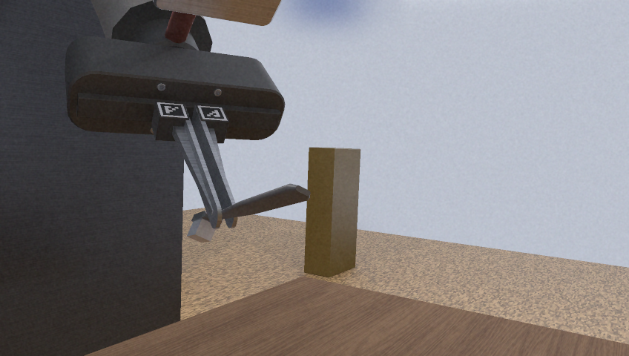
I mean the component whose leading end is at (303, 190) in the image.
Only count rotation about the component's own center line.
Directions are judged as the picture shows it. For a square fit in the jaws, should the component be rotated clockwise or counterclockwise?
Counterclockwise
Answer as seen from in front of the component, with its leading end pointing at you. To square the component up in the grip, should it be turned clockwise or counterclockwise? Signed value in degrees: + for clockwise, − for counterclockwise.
-26
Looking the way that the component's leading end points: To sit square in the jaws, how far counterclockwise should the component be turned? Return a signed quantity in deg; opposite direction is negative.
-26
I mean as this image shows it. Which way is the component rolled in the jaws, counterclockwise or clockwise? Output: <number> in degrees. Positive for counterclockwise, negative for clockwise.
-26
